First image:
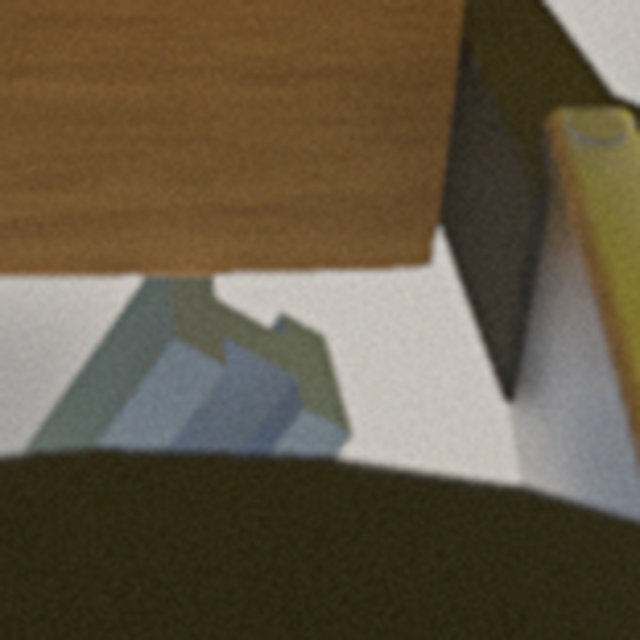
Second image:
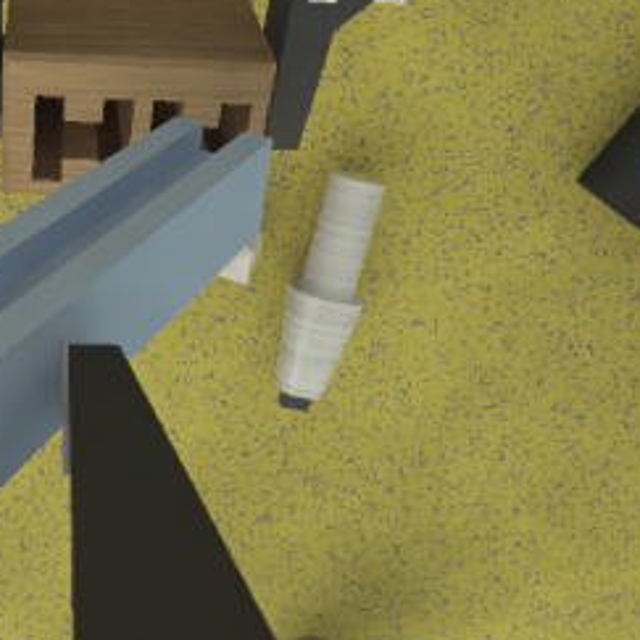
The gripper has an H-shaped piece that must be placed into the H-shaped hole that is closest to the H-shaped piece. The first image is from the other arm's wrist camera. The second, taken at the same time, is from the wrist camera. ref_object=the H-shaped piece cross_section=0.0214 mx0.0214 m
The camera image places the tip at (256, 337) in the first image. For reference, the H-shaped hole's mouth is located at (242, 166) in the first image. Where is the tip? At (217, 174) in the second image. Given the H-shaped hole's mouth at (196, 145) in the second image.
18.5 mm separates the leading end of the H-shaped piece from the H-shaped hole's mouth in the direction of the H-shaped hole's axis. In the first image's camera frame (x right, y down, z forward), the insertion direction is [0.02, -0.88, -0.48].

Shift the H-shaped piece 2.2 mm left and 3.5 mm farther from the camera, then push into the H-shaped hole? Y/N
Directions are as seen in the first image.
No. Tilt the H-shaped piece's tail end 31.2° right and 12.8° farther from the camera, pivoting on its tip. Roll it 3.3° clockwise, as seen from its tail end. Then make that move, and push it straight in.
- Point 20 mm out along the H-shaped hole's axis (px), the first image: (235, 327)
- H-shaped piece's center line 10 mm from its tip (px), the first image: (203, 407)
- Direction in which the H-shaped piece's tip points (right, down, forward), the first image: [0.54, -0.80, -0.26]
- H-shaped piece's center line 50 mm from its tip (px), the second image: (101, 266)
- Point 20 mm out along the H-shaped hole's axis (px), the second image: (207, 193)
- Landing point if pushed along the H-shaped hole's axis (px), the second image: (206, 131)
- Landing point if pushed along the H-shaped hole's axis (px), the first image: (264, 185)
